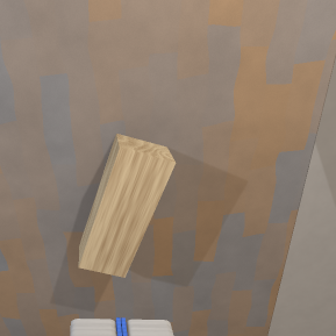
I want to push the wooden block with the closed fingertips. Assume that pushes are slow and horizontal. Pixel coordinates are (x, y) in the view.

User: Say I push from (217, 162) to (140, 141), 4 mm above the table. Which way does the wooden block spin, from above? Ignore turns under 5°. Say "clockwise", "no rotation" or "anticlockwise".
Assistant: anticlockwise
